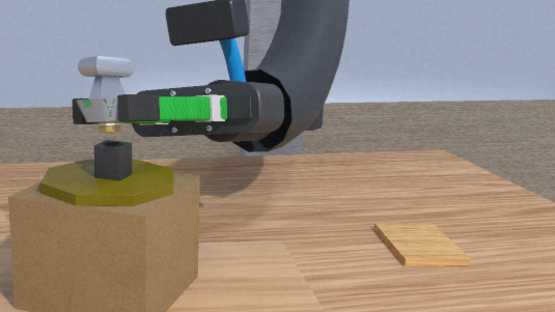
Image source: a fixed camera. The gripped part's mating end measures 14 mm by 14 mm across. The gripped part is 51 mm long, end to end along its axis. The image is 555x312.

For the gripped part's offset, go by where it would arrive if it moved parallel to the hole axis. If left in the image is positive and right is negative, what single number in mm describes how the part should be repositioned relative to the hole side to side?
-2 mm

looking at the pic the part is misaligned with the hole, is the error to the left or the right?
to the left

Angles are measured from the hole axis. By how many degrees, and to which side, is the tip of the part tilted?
2° to the right

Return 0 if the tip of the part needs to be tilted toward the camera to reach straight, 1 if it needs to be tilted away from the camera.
1

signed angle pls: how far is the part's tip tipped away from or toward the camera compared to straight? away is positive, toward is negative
-13°

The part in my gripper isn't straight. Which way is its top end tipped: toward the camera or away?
Away from the camera.
